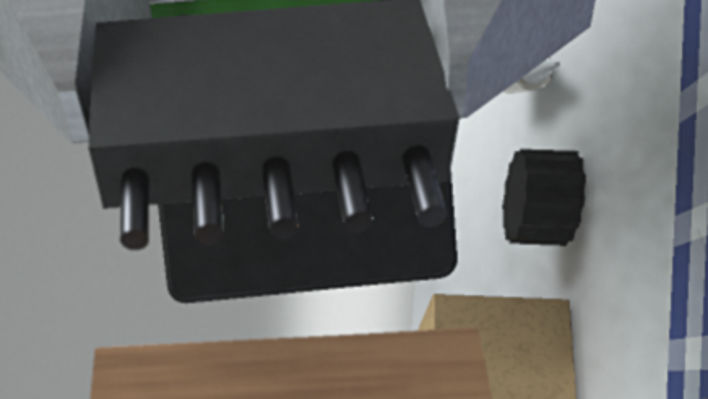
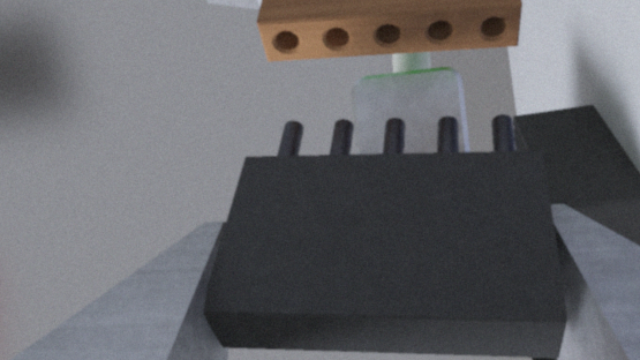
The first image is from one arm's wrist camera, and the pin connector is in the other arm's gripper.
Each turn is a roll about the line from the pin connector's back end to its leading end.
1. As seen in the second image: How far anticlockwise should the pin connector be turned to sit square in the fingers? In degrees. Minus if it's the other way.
-4.0
